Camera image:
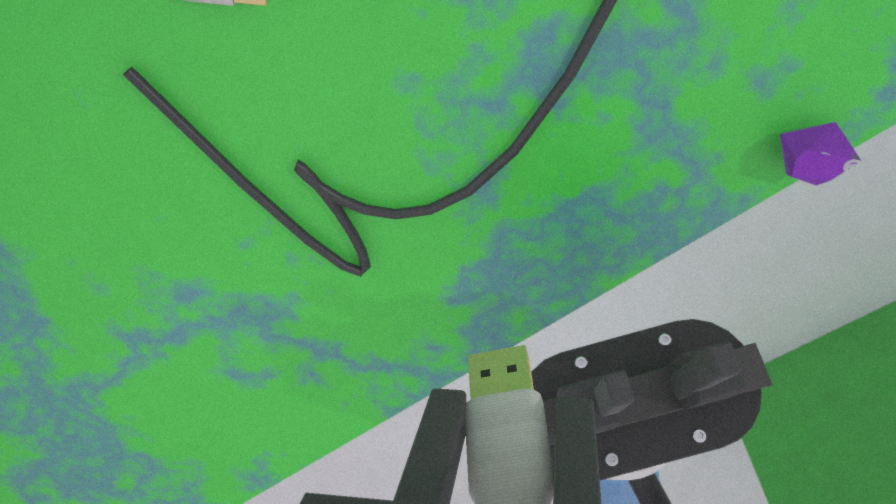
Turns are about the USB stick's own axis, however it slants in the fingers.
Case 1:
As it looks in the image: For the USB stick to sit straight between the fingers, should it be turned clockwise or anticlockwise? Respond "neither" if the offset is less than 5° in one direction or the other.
clockwise
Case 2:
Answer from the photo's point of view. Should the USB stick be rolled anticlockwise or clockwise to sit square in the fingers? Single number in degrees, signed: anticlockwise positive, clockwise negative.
-10
